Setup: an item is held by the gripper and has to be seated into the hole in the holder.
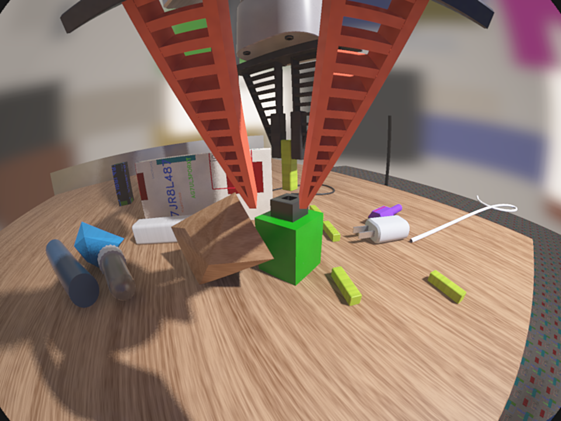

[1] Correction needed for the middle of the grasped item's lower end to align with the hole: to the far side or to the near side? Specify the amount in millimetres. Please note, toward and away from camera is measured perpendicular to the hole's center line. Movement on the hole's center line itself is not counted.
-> Can't tell exactly from this view: somewhere between 7.0 mm to the near side and 3.0 mm to the far side. A closer look or another angle would help.
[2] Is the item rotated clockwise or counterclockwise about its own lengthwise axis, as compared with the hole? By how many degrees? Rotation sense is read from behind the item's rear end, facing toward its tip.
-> Can't tell exactly from this view: somewhere between 33° clockwise and 7° counterclockwise. A closer look or another angle would help.
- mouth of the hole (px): (289, 197)
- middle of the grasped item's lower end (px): (289, 189)
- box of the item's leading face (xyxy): [282, 187, 297, 191]
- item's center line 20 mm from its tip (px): (289, 160)
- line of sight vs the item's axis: 75°
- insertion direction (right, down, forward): [0.03, 0.94, 0.35]
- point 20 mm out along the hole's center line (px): (288, 169)
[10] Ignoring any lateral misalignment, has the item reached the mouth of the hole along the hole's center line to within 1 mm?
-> no
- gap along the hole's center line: 6.2 mm
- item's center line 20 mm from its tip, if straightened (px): (289, 160)
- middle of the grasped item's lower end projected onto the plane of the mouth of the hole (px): (290, 197)
